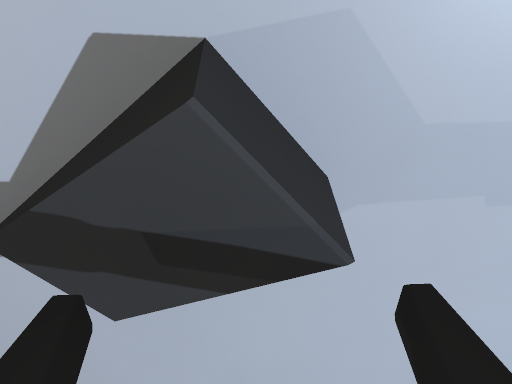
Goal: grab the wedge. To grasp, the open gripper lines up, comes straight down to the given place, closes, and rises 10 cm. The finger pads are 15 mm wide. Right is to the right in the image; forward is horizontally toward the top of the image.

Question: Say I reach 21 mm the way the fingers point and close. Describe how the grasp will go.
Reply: It slips out of the fingers as they lift.
